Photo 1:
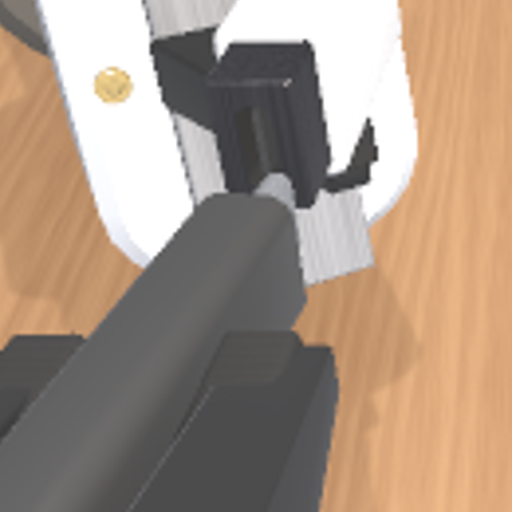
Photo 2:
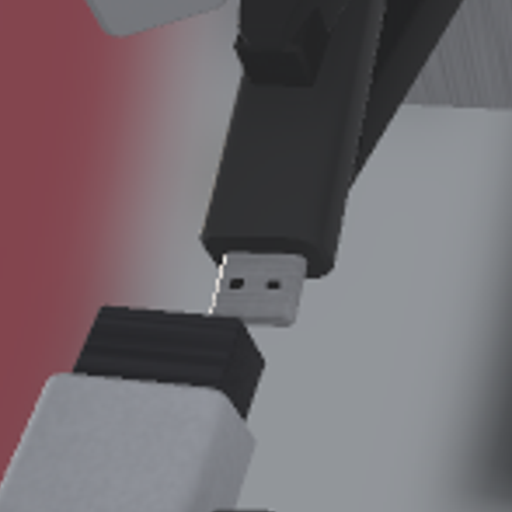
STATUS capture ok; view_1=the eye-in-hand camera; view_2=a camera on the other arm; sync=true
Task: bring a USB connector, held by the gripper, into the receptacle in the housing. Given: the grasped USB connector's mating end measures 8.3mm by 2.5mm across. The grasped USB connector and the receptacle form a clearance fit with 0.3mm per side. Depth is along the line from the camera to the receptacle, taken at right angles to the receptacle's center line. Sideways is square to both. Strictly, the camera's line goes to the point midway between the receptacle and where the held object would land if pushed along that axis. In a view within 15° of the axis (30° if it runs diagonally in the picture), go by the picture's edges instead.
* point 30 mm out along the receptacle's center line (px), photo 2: (277, 95)
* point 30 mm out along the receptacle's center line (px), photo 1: (143, 368)
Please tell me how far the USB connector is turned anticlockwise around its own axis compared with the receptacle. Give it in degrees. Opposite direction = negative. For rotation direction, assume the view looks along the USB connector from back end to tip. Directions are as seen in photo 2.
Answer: 0
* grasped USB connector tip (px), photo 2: (252, 321)
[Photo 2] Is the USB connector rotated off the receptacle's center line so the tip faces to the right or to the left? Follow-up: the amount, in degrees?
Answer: right, 6°
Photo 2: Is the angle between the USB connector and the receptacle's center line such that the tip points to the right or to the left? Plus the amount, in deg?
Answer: right, 6°
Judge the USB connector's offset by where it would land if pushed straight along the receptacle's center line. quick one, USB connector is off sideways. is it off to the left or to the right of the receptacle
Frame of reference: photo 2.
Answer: to the right
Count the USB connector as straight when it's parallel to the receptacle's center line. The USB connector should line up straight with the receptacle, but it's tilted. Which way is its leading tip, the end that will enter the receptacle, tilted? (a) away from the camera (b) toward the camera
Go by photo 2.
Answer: a
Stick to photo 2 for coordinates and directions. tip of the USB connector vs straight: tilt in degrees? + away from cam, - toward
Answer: +3°
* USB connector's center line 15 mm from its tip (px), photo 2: (281, 190)
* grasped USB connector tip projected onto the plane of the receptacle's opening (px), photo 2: (241, 350)
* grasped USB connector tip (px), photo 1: (283, 211)
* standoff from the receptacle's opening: 3.3 mm
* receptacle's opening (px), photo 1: (258, 148)
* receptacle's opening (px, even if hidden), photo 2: (185, 332)
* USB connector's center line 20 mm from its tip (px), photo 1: (191, 342)
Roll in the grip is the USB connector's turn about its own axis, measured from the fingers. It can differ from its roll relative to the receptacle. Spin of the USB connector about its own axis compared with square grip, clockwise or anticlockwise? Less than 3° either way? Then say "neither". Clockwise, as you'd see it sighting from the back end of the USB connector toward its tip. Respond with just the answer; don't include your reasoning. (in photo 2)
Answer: neither
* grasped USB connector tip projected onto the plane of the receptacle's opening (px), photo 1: (292, 191)
